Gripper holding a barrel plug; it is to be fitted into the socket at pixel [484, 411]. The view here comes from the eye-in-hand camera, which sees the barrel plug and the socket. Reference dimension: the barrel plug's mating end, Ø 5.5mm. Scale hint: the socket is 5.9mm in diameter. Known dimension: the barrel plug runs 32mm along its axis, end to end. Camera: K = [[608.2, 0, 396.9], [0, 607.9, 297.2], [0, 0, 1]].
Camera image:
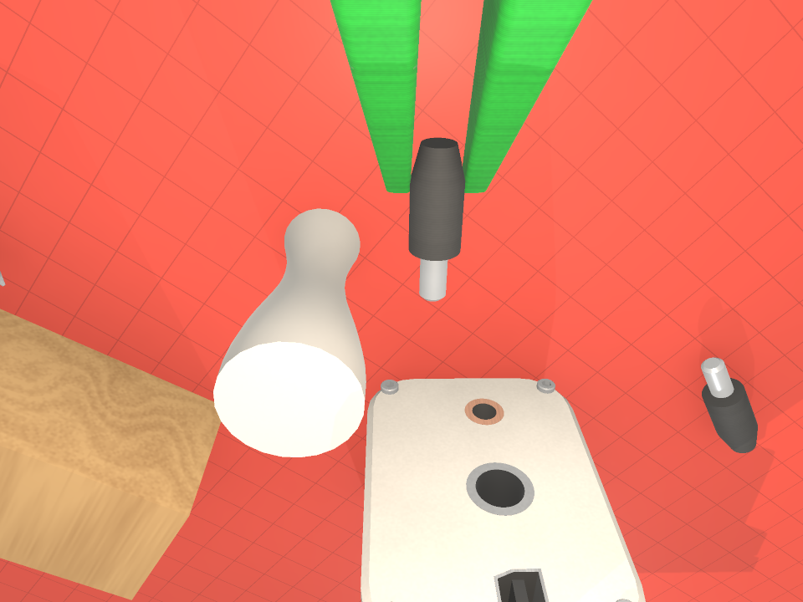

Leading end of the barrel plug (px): (432, 296)
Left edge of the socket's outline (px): (472, 410)
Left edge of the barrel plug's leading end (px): (423, 296)
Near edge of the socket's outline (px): (484, 419)
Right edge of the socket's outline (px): (496, 412)
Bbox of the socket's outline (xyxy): [472, 403, 496, 419]
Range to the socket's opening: 15.2 cm
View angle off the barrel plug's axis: 59.3°
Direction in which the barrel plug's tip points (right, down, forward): [-0.01, 0.86, 0.51]
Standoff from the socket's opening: 3.49 cm
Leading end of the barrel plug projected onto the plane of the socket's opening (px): (427, 423)
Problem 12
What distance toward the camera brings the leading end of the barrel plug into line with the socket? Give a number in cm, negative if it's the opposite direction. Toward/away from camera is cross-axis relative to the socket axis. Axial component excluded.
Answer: -0.60
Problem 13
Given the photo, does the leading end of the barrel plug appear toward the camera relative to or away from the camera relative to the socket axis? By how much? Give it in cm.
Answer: Toward, 0.60 cm
